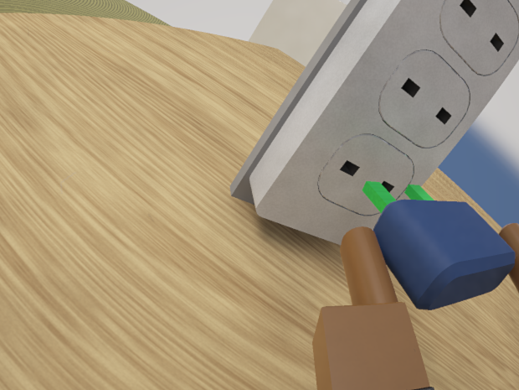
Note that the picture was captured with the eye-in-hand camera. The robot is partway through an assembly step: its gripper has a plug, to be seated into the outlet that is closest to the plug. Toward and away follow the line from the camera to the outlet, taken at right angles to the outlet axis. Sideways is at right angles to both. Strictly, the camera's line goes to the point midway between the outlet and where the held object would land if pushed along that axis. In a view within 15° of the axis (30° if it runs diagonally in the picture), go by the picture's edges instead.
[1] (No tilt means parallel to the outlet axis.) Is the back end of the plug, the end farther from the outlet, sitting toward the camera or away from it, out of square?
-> Away from it
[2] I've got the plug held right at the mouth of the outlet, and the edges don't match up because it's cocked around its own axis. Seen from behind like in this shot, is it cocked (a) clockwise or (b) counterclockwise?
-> b
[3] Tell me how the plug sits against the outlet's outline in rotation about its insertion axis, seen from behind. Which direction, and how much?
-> Counterclockwise, 16 degrees
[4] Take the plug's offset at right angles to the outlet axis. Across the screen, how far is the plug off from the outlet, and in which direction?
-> 6 mm to the right
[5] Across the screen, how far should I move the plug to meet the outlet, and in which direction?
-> 6 mm to the left
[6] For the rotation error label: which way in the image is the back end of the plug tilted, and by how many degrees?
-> Right, 6°
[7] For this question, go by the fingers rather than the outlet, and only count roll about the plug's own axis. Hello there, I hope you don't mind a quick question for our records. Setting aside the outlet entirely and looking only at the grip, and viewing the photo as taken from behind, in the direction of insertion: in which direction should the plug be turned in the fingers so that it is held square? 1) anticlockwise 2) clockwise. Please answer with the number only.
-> 1
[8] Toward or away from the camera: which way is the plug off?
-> Toward the camera
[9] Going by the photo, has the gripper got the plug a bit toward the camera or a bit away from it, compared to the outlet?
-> A bit toward the camera, 2 mm.
